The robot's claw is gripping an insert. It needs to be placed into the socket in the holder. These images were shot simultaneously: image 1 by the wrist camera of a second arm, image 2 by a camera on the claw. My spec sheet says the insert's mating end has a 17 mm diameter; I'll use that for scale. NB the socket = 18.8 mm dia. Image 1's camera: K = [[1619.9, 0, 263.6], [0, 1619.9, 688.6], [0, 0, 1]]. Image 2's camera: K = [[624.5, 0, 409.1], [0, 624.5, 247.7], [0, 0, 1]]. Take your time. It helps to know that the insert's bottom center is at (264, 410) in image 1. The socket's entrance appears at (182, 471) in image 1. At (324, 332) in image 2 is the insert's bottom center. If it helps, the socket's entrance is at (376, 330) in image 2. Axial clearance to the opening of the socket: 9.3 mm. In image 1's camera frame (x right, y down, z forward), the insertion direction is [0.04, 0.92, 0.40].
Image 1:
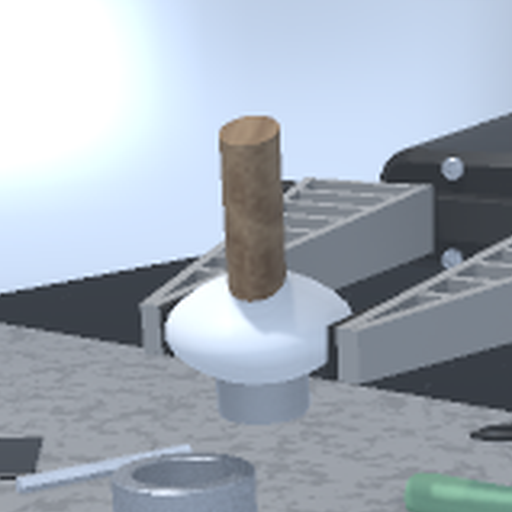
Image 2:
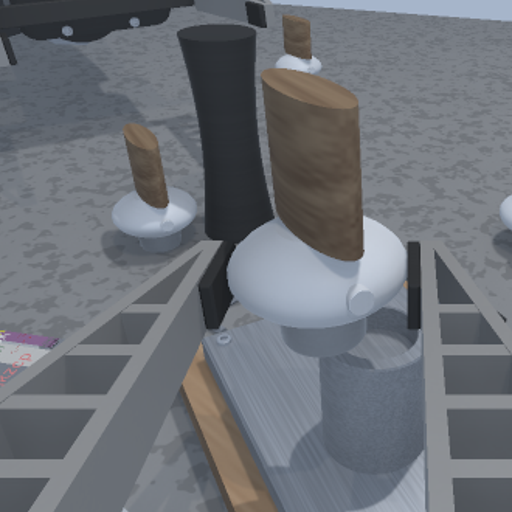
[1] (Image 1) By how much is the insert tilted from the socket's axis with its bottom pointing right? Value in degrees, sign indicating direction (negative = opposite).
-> 1
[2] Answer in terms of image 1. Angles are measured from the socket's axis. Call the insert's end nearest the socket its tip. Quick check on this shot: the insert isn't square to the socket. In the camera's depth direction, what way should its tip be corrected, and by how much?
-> Toward the camera, 4°
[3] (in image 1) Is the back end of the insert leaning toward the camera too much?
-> Yes
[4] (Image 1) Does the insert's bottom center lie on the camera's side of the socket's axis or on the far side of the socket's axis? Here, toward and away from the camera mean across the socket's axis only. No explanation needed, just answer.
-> far side
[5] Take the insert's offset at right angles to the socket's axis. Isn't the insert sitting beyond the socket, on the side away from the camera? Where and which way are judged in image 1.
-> Yes
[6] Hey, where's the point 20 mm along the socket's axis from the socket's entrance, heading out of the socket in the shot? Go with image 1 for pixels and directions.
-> (175, 362)
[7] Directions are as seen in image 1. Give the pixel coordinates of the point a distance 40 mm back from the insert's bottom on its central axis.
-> (252, 186)
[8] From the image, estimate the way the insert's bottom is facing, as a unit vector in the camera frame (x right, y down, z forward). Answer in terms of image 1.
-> [0.05, 0.89, 0.46]
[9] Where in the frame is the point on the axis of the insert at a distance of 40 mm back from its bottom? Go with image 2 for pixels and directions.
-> (309, 140)
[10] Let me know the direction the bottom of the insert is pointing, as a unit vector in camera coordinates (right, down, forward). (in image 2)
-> [0.00, 0.88, 0.47]
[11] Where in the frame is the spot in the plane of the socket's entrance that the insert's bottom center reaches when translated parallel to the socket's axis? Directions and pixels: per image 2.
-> (326, 367)
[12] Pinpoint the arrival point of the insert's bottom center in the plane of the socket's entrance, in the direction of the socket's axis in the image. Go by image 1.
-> (266, 460)
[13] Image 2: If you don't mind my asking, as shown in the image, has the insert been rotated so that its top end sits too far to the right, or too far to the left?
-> Its top end sits 2° too far to the left.
